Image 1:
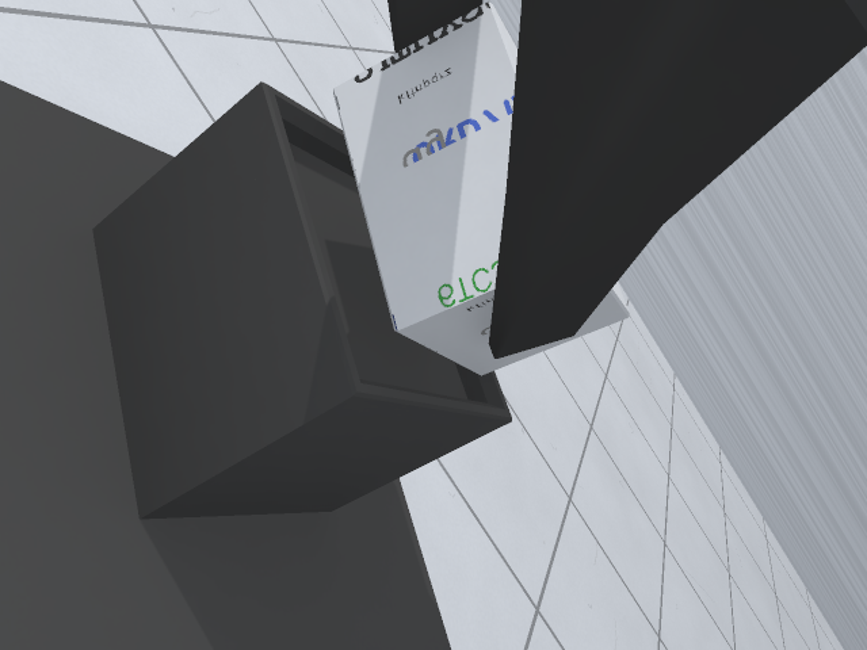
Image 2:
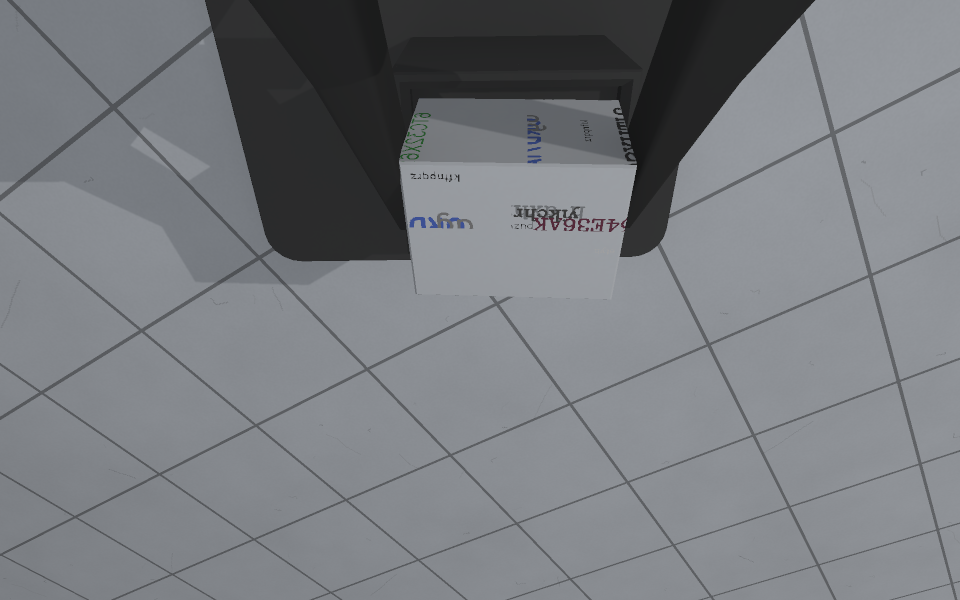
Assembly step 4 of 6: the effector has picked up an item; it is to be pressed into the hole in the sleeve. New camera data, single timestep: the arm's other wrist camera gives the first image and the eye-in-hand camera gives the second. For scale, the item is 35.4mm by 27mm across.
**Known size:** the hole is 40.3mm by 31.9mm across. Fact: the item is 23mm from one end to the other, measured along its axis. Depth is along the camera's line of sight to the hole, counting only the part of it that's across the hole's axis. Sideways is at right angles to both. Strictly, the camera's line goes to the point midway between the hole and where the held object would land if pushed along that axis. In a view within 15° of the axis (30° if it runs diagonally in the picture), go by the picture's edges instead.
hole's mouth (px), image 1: (397, 261)
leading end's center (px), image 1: (409, 241)
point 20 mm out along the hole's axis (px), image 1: (511, 186)
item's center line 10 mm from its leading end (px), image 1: (473, 210)
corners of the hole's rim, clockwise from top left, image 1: (286, 108), (418, 186), (496, 399), (366, 371)
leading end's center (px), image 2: (516, 165)
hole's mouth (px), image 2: (514, 170)
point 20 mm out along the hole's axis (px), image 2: (520, 213)
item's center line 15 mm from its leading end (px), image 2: (514, 209)
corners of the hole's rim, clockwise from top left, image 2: (408, 91), (623, 88), (605, 239), (421, 241)
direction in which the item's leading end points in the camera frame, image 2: [0.05, -0.68, 0.73]
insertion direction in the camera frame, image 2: [-0.01, -0.55, 0.83]
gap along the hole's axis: 4.3 mm
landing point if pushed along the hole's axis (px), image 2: (514, 158)
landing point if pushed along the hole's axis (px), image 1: (385, 256)
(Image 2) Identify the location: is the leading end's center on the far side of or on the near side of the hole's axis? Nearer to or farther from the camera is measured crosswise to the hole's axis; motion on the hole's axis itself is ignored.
near side
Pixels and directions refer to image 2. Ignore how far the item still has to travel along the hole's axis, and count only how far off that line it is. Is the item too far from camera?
No
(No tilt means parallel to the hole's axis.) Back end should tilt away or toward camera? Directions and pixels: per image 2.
toward
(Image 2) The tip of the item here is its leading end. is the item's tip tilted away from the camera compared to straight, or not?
no
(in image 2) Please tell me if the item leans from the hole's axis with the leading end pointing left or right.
right
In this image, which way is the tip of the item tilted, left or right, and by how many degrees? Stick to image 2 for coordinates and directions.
Right, 5 degrees
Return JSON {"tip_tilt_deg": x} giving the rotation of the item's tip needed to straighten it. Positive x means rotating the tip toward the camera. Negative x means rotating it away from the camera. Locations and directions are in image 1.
{"tip_tilt_deg": -6}
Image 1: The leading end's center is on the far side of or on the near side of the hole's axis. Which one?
near side
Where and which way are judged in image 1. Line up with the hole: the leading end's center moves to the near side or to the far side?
far side
